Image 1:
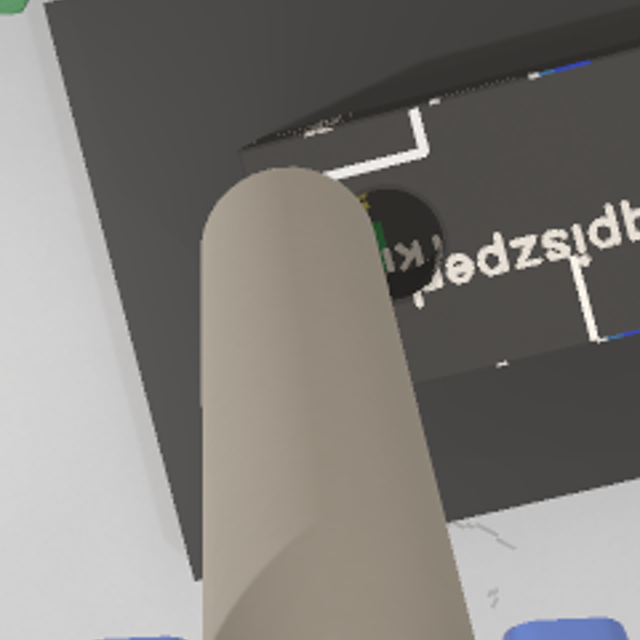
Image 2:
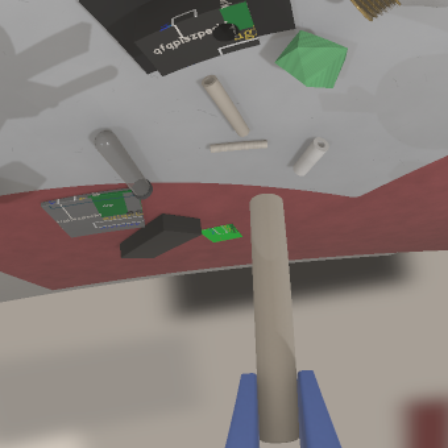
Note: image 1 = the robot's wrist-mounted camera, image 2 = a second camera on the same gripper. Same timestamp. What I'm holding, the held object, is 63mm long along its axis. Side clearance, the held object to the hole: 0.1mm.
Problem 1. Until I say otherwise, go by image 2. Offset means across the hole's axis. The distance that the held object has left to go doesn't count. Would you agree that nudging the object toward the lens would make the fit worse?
No
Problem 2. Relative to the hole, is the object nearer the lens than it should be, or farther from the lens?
Farther
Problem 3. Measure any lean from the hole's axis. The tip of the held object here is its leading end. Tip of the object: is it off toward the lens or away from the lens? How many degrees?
Away from the lens, 14°
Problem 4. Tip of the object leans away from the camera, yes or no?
Yes
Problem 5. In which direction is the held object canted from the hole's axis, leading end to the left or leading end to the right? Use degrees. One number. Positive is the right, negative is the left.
+5
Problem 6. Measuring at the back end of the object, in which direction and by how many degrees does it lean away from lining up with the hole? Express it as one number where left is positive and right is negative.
+5°
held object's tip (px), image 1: (288, 250)
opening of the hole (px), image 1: (387, 245)
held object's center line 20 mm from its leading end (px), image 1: (306, 393)
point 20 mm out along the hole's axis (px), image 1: (379, 269)
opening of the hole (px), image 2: (226, 33)
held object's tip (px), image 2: (266, 202)
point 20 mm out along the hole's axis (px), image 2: (232, 64)
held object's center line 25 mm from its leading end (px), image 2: (271, 285)
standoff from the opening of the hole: 71.3 mm
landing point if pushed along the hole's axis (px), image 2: (235, 44)
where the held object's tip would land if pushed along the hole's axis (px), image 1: (350, 169)
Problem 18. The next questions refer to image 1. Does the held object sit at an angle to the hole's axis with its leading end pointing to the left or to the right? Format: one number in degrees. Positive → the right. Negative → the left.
-7
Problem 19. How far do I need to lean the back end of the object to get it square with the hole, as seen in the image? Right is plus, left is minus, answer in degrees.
-7°
